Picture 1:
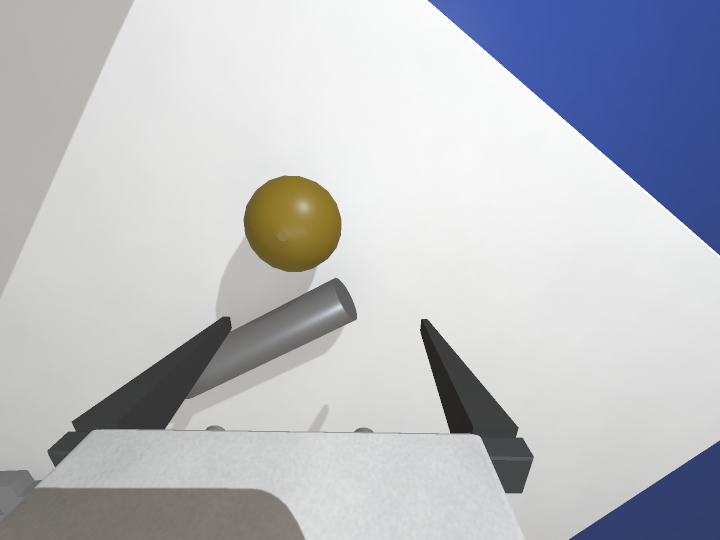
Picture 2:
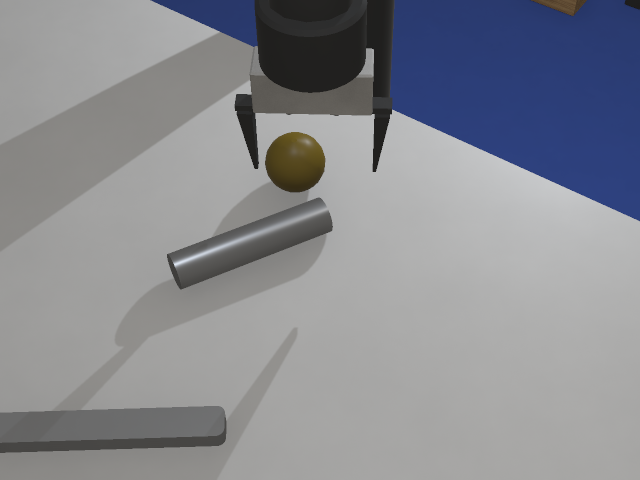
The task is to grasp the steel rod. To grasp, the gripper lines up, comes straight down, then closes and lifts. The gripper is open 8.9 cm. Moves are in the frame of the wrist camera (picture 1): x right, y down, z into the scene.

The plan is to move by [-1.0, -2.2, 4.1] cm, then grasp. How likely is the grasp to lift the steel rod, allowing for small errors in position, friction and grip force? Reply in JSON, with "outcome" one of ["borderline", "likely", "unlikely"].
{"outcome": "unlikely"}

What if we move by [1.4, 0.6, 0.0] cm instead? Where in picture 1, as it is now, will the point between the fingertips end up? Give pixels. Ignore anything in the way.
[354, 336]

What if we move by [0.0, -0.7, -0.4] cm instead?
[324, 310]

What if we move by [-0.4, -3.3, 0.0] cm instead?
[318, 252]

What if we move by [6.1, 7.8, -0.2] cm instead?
[456, 492]

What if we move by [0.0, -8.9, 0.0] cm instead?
[325, 133]

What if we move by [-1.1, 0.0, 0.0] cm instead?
[302, 323]

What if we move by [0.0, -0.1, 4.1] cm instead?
[333, 308]
